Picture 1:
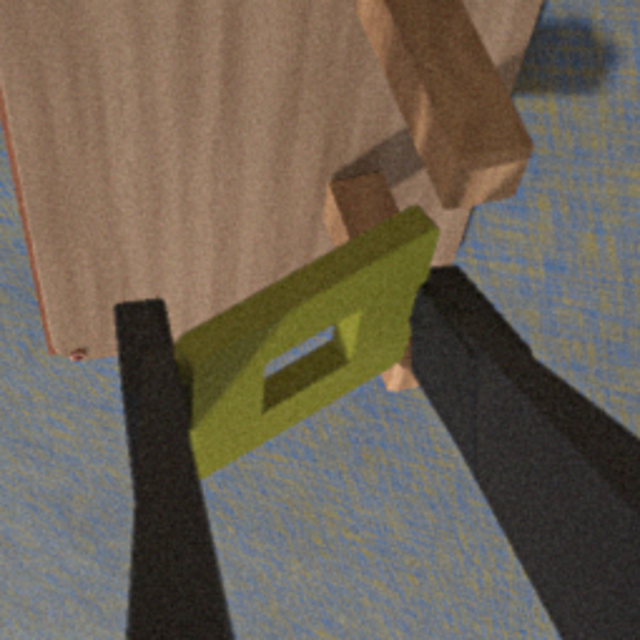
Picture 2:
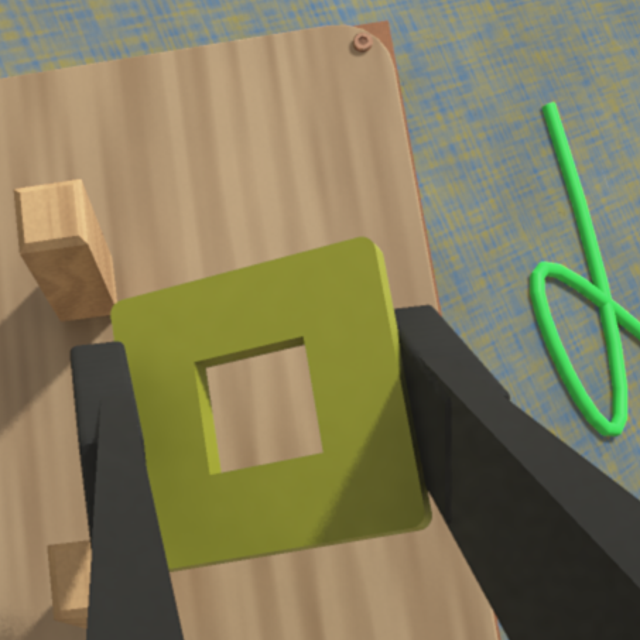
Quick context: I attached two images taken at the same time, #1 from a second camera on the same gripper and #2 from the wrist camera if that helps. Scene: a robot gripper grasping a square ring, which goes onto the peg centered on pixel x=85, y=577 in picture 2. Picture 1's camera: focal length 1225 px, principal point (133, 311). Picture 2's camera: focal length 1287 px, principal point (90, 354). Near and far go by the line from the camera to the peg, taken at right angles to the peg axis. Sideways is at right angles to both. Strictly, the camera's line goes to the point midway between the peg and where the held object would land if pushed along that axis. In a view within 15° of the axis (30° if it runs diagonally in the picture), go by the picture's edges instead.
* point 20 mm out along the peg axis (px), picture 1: (543, 296)
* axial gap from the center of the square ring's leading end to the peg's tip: 7 mm
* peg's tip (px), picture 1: (491, 185)
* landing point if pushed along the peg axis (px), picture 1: (278, 301)

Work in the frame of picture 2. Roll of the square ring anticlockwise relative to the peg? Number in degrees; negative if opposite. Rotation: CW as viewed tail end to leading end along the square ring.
1.0

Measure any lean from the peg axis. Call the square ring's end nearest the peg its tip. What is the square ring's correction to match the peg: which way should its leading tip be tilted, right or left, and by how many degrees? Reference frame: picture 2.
Left, 18.4 degrees
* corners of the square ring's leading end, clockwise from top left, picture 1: (172, 338), (420, 198), (384, 339), (178, 460)
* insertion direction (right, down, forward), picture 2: [0.14, 0.24, 0.96]

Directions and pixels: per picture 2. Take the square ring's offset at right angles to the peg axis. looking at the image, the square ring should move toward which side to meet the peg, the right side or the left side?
the left side

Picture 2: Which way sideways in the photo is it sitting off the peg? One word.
right
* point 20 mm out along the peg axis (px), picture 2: (65, 566)
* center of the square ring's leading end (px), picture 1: (291, 338)
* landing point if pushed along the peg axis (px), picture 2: (268, 420)
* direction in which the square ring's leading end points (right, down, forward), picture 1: [-0.52, -0.73, 0.45]

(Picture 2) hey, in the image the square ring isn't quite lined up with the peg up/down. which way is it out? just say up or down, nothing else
up

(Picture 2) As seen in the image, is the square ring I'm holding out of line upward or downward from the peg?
upward
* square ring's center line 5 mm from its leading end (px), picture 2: (256, 406)
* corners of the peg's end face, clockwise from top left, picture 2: (54, 551), (111, 544), (118, 603), (59, 610)

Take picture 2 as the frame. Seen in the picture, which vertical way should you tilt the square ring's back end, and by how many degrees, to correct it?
Up, 1.7°

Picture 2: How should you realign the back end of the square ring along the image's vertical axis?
Tilt it up
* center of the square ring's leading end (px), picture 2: (267, 411)

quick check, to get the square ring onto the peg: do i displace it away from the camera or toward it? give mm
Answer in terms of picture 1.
toward the camera, 10 mm

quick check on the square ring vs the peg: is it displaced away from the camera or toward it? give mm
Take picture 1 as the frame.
away from the camera, 10 mm
